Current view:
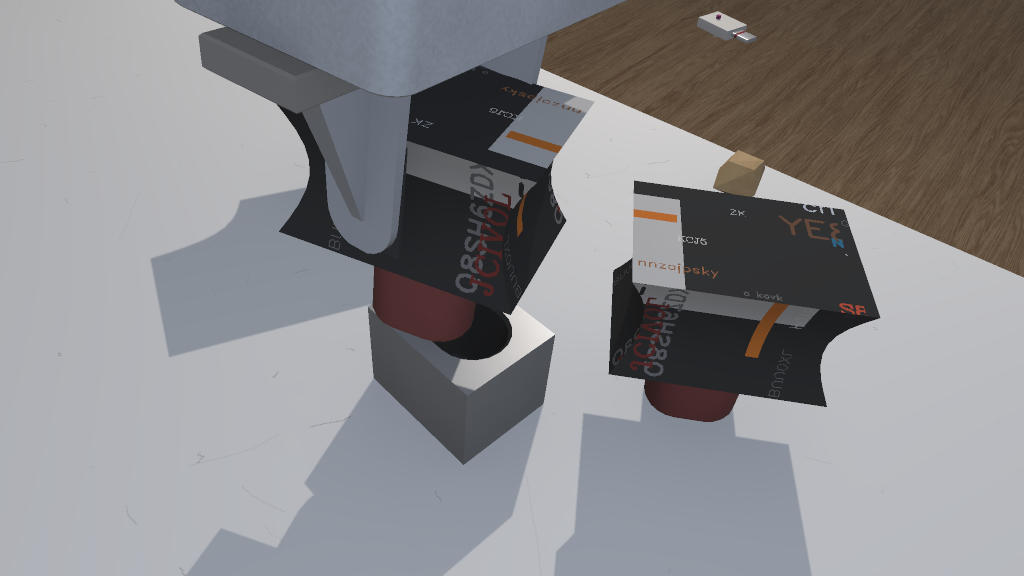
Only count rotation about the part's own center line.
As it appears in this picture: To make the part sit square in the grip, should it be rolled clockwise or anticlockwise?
clockwise

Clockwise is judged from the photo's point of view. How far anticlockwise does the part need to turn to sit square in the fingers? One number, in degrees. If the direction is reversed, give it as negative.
-13

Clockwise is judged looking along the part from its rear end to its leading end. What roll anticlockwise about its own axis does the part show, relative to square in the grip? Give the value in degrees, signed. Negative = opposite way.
13

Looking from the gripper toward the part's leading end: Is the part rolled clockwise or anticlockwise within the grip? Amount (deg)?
anticlockwise, 13°
